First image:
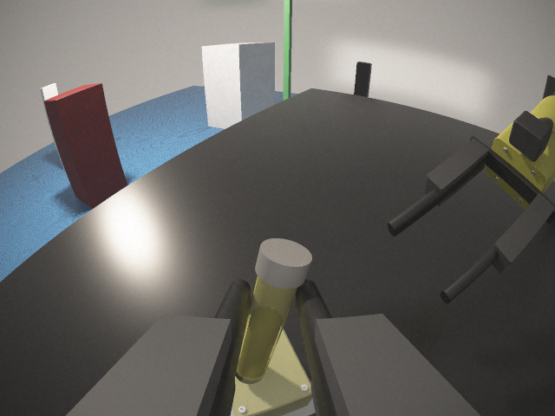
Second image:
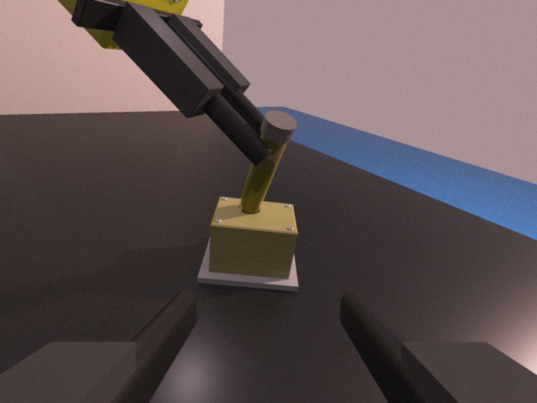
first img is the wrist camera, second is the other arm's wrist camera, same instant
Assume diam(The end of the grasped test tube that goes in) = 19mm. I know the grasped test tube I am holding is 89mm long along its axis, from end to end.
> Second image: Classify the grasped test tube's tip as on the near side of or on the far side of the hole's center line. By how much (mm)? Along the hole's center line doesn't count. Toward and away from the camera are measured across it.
0.7 mm to the near side
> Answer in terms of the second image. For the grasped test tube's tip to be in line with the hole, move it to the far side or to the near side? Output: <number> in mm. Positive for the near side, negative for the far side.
-0.7
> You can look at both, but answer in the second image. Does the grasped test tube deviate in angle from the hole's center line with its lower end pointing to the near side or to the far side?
far side
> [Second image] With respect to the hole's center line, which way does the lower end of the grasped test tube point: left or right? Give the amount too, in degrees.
10° left
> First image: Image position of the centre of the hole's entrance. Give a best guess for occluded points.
x=249, y=370
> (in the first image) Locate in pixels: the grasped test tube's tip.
x=250, y=369
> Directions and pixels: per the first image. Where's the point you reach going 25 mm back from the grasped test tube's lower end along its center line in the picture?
x=258, y=345
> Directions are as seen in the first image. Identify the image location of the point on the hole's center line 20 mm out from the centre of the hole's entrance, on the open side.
x=247, y=359
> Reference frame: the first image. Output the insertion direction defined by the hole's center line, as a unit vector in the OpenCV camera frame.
[0.00, 0.82, 0.58]
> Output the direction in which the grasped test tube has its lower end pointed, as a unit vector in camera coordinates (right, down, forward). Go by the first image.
[-0.22, 0.92, 0.32]
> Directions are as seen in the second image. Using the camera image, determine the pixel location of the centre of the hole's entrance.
x=249, y=208
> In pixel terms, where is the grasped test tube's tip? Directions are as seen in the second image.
x=249, y=205
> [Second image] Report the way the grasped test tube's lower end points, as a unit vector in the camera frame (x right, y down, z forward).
[-0.29, 0.67, 0.69]
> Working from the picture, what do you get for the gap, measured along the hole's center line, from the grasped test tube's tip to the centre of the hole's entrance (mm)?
3.1
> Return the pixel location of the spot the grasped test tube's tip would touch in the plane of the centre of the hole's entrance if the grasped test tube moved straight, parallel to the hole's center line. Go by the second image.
x=249, y=208
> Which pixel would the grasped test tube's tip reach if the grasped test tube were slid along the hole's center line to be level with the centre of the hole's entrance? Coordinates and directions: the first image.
x=250, y=370
